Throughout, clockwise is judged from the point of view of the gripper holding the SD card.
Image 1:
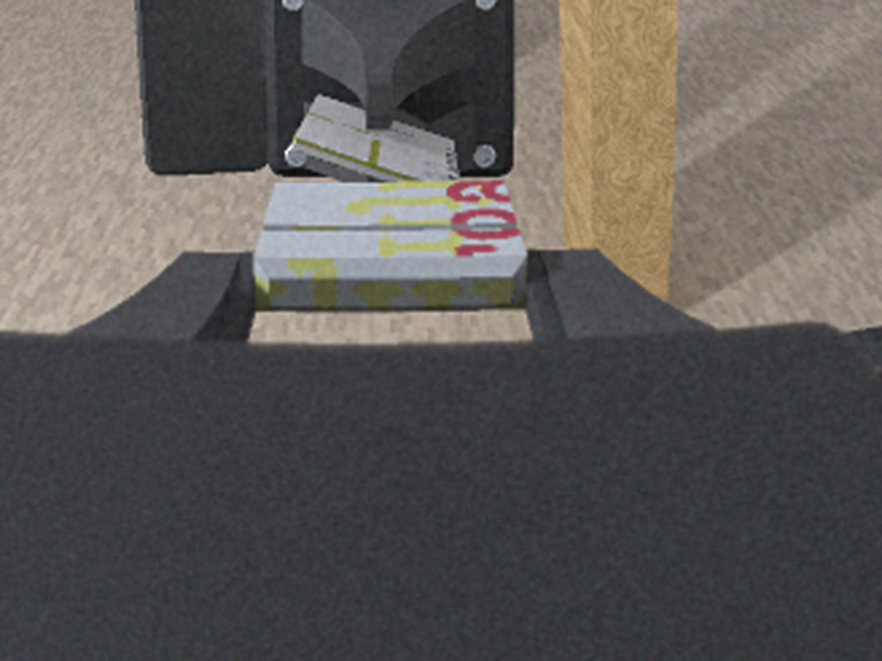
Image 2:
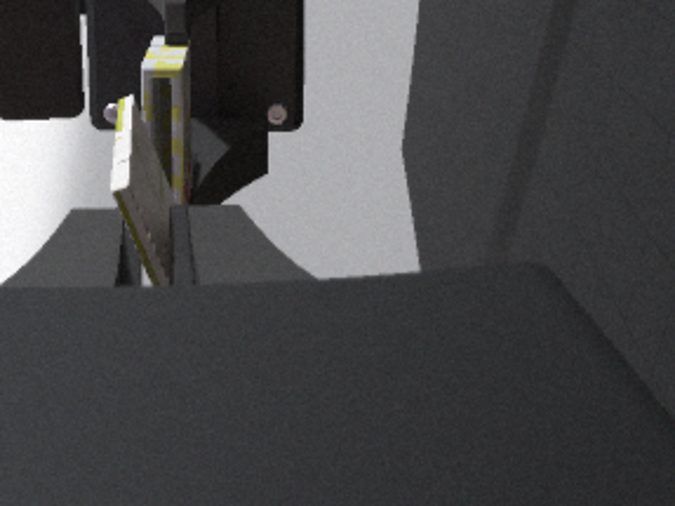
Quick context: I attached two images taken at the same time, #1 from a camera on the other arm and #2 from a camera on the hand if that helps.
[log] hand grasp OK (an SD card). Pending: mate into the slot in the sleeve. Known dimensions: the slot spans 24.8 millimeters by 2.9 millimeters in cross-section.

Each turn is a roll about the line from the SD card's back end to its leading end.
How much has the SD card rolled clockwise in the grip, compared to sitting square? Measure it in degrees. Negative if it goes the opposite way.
-19
